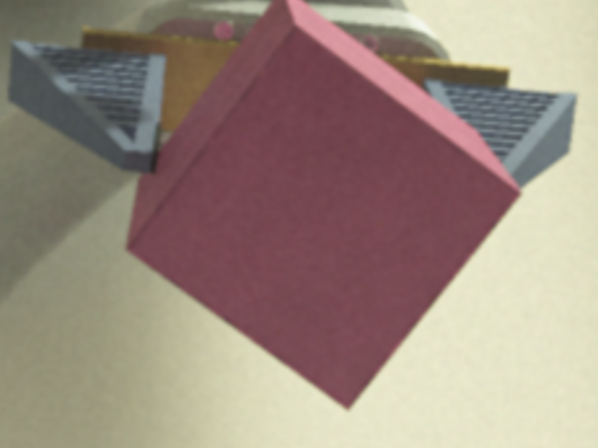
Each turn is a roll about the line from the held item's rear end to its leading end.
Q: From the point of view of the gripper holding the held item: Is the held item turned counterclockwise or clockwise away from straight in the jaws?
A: Counterclockwise
